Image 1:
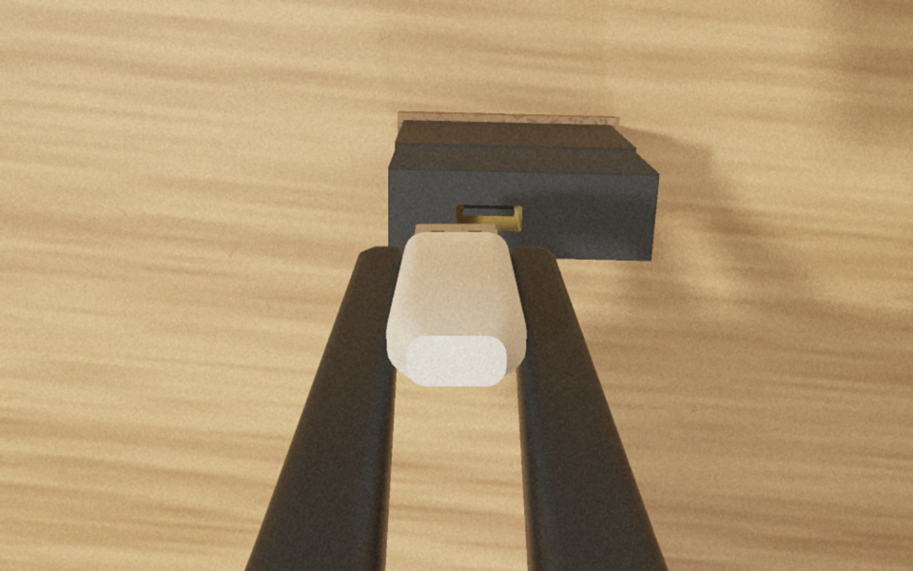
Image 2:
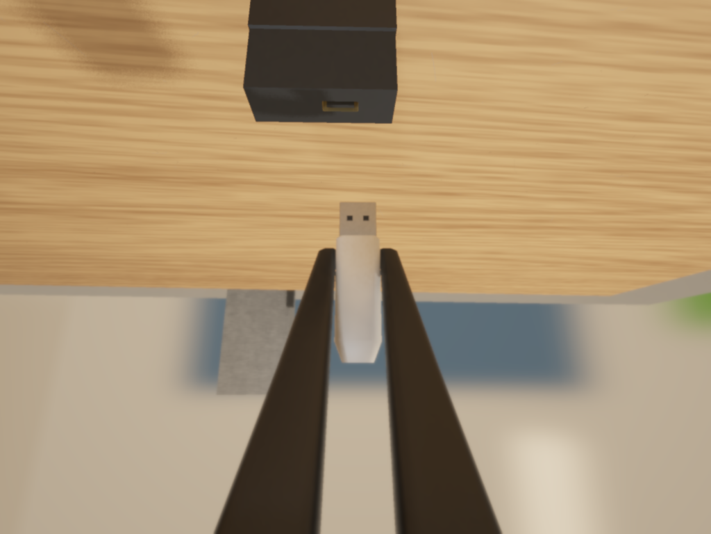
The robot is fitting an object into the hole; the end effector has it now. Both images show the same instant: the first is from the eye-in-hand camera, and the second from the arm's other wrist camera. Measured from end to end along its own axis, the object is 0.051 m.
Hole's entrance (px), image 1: (488, 218)
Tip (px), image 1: (456, 238)
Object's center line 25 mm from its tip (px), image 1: (456, 285)
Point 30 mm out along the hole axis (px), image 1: (495, 264)
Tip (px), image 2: (357, 204)
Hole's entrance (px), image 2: (340, 106)
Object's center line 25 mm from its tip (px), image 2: (357, 277)
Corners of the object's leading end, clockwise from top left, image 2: (339, 201), (376, 201), (375, 207), (340, 207)
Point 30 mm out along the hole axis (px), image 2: (339, 184)
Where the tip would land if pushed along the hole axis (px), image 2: (357, 117)
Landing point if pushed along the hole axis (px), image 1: (456, 189)
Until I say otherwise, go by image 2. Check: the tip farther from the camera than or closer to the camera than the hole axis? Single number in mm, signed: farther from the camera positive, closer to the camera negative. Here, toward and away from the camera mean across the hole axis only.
5.3
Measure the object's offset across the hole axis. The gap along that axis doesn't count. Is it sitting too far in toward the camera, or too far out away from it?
Too far out away from it
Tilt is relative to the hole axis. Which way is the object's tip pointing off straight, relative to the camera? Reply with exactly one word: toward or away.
toward
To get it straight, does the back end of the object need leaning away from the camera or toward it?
Toward the camera
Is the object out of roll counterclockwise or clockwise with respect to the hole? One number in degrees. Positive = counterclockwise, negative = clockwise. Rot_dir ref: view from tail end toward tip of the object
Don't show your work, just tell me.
1
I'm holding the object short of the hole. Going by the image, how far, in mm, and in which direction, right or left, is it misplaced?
6.2 mm, right
